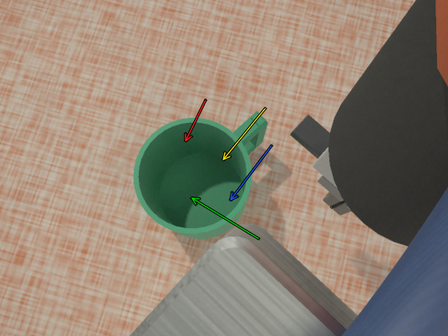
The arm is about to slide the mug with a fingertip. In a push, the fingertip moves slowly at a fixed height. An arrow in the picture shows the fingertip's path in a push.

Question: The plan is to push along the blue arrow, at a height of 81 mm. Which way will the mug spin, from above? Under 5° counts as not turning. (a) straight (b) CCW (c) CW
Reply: c
